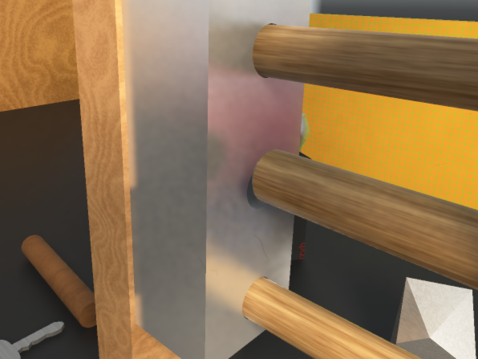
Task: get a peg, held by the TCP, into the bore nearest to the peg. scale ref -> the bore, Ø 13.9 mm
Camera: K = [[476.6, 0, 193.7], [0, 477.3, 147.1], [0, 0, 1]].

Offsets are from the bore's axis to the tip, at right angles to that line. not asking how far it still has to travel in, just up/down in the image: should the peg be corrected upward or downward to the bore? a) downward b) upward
a

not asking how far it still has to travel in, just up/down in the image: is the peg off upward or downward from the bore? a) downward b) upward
b

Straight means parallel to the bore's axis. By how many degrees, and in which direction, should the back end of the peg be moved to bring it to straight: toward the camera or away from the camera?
2°, away from the camera

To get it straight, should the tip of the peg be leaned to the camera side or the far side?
Lean it 2° to the camera side.

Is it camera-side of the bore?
Yes.

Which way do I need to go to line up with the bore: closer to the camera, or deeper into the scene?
Deeper into the scene.

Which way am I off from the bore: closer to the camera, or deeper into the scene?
Closer to the camera.
